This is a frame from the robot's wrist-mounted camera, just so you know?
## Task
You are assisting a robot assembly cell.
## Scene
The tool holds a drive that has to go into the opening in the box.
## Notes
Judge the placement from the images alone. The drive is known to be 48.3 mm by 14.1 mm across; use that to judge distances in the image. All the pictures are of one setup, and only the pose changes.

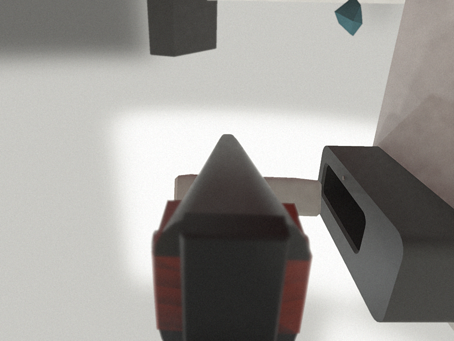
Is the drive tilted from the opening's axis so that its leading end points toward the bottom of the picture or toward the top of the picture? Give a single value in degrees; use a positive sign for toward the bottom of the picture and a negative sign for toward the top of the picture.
+1
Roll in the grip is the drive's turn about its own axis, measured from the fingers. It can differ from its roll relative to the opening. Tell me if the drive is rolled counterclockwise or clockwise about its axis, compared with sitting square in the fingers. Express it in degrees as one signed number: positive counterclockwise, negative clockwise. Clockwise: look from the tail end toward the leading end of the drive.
+25
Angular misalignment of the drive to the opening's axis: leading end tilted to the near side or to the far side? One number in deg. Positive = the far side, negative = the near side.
-2
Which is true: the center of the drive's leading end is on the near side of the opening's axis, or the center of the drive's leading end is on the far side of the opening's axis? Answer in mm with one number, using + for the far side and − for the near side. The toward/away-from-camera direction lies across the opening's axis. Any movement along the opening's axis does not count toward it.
+1
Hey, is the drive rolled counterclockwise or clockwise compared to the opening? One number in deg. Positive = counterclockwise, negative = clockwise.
+25
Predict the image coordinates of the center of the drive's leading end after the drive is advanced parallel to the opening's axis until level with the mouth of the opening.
(337, 194)
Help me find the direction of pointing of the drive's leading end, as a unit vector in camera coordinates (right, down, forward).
[1.00, 0.04, -0.01]
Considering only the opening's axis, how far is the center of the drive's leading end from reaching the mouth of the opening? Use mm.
14 mm

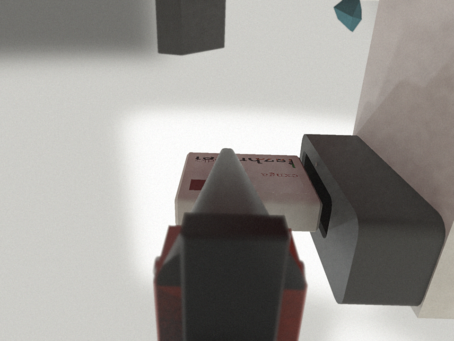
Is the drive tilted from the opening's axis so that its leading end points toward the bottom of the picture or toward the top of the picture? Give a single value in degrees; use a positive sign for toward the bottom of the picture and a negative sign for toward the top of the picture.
0
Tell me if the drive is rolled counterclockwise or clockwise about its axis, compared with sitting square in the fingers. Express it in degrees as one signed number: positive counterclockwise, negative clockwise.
0
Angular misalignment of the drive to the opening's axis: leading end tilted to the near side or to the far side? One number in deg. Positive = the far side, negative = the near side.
0
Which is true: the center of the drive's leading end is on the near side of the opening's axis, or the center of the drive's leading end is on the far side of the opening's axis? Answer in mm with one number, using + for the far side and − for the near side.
0
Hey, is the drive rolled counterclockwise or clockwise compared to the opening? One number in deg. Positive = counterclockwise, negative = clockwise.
0
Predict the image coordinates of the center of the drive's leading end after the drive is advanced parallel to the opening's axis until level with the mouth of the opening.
(312, 189)
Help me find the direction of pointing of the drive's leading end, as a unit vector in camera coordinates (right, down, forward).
[1.00, 0.03, 0.01]
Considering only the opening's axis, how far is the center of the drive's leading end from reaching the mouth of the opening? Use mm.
2 mm

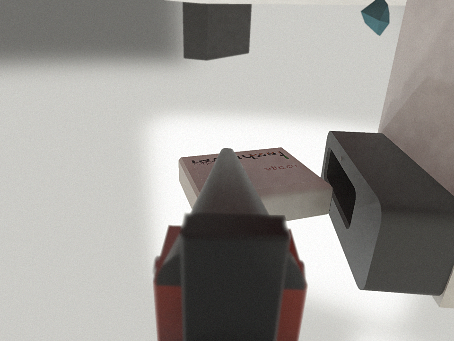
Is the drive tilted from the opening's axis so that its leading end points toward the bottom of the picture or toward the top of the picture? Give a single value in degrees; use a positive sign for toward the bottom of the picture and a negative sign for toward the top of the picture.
-10
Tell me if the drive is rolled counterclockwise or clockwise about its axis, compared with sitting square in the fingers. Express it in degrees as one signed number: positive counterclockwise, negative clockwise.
0
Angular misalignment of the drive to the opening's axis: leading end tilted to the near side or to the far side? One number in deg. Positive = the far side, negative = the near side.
+20
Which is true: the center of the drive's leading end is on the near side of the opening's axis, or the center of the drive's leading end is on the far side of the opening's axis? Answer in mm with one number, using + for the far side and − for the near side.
+5
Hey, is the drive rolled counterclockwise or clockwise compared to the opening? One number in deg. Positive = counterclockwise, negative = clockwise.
-1
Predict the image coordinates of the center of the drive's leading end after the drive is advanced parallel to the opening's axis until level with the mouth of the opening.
(334, 178)
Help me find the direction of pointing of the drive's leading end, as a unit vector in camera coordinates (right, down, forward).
[0.95, -0.11, 0.29]
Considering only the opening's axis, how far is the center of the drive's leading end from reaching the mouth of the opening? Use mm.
14 mm

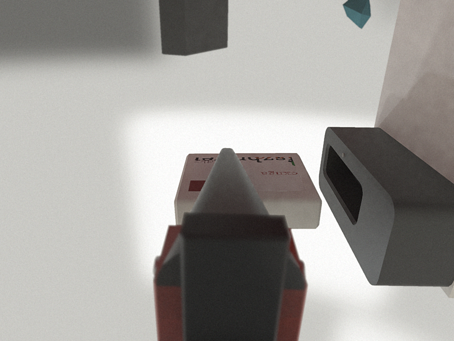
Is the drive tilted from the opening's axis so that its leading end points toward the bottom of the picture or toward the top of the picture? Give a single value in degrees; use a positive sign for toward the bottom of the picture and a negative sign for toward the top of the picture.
-1
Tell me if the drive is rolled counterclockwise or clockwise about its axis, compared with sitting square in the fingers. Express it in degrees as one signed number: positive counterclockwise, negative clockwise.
0
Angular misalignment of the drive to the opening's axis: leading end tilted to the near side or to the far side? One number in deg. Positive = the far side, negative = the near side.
-1
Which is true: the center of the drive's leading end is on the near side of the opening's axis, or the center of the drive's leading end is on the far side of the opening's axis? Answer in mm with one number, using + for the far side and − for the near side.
-6
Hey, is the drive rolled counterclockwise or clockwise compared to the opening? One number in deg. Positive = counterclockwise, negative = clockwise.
0
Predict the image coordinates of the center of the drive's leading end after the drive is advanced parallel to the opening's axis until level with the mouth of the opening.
(344, 186)
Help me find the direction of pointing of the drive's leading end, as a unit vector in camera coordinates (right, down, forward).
[1.00, -0.01, -0.01]
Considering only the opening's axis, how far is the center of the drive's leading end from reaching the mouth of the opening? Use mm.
16 mm
